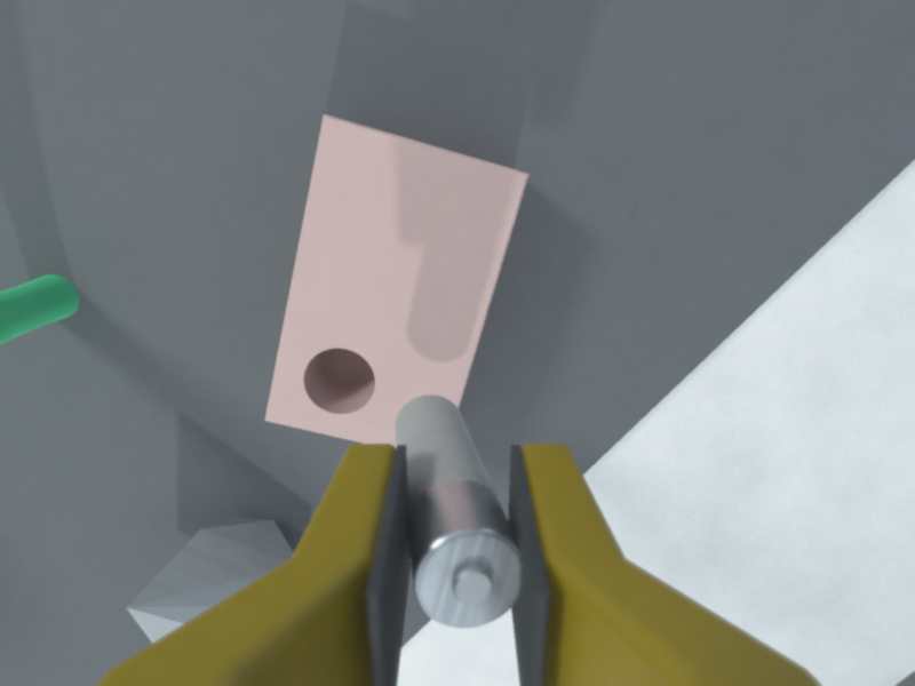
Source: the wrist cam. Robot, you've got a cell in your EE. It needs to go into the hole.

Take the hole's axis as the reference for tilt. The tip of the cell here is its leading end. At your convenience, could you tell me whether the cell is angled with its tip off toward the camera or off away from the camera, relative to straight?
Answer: Away

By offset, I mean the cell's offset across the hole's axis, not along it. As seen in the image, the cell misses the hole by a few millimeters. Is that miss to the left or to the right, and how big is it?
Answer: To the right, 21.2 mm

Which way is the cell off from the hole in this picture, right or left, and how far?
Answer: Right, 21.2 mm

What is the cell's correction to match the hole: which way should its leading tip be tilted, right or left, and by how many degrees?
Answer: Right, 6 degrees

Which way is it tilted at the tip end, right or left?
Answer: left
